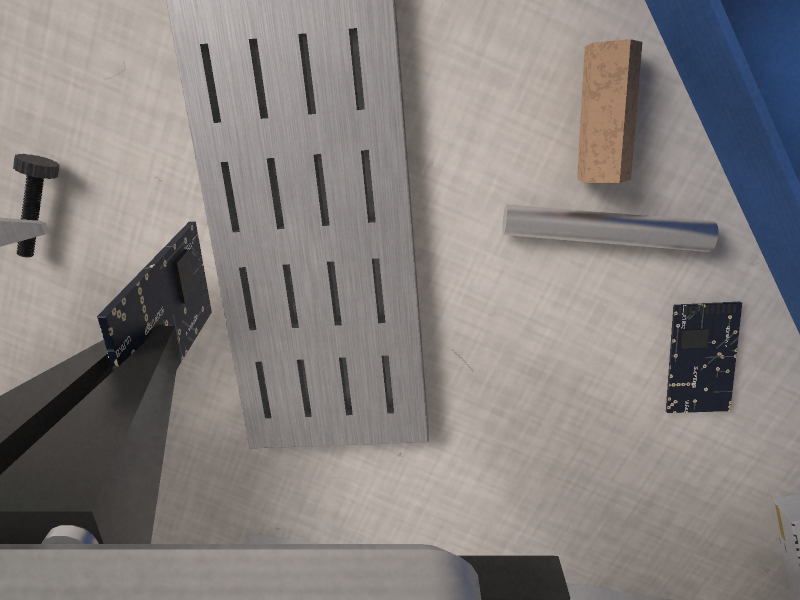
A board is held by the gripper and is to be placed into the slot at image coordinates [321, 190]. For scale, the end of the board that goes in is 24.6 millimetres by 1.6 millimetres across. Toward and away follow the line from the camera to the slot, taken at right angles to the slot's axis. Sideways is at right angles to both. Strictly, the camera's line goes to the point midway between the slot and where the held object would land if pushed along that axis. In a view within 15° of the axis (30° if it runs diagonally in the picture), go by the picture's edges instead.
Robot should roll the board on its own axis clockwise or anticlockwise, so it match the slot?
anticlockwise
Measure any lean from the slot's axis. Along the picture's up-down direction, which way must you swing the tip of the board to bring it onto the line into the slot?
Downward
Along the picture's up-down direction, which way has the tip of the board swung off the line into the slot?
Upward
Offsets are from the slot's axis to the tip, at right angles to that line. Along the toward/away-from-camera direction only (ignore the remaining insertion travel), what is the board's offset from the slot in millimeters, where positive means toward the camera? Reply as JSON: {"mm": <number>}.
{"mm": -18.7}
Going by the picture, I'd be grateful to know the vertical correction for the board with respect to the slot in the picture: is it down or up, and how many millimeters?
Up, 1.0 mm
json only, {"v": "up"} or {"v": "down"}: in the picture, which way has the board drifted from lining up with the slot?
{"v": "down"}
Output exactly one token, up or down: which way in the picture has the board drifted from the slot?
down
